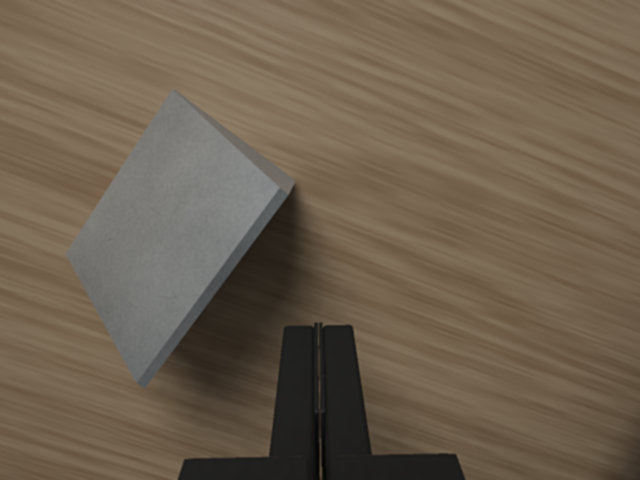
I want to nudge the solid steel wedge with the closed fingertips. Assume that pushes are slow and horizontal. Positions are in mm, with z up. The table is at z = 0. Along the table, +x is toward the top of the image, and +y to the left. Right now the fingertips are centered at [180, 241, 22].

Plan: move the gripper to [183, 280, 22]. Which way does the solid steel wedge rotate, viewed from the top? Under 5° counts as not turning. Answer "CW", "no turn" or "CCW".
CW
